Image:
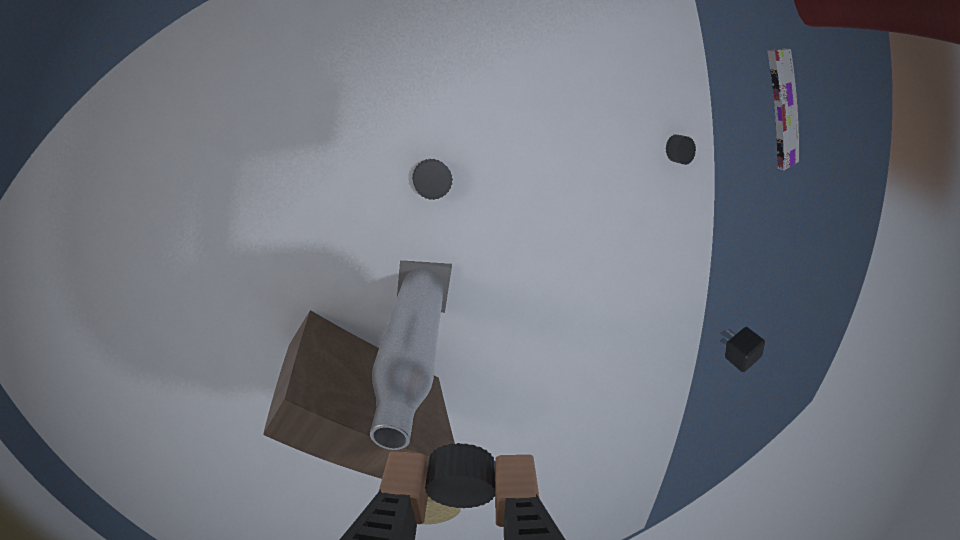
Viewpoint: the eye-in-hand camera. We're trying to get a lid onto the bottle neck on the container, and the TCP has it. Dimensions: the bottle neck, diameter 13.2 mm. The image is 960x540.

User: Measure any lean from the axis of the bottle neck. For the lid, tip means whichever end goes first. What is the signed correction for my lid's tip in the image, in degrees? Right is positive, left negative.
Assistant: -2.7°
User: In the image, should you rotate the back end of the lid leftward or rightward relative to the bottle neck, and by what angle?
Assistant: Rightward, 2.7°
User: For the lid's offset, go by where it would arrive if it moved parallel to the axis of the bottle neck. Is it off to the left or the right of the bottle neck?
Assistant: right
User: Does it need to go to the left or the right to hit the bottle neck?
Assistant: left
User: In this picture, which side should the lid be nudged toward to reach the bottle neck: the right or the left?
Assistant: It should be nudged toward the left.
